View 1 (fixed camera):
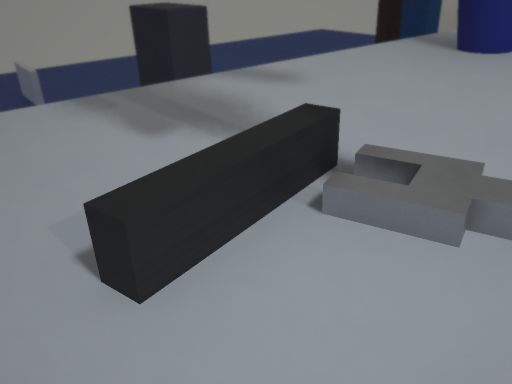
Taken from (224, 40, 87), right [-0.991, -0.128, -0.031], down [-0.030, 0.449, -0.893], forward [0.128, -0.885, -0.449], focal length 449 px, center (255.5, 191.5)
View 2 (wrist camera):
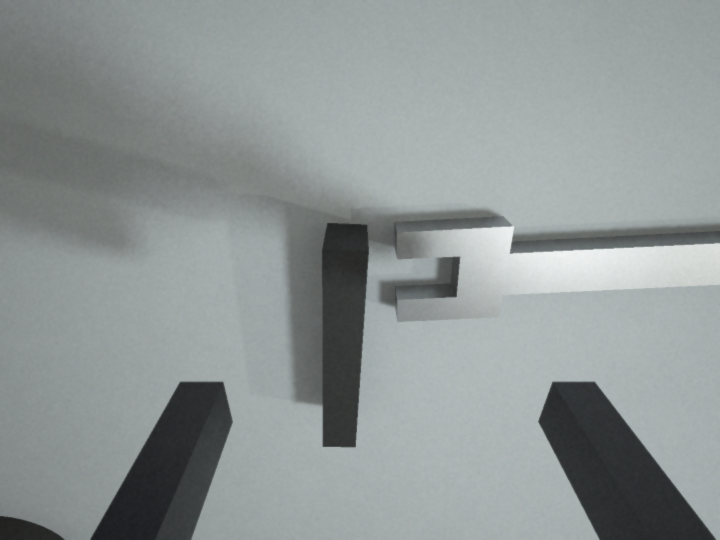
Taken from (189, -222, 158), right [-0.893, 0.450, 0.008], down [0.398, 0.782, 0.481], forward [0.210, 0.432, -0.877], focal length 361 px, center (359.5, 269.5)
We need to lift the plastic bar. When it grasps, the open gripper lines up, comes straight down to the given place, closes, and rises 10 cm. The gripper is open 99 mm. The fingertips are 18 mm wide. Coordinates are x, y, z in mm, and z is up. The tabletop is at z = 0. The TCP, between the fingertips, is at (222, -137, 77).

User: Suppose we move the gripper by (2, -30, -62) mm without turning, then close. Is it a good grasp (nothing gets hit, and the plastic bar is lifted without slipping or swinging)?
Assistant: Yes

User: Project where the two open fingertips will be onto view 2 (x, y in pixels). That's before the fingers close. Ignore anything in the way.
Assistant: (229, 241) and (458, 242)
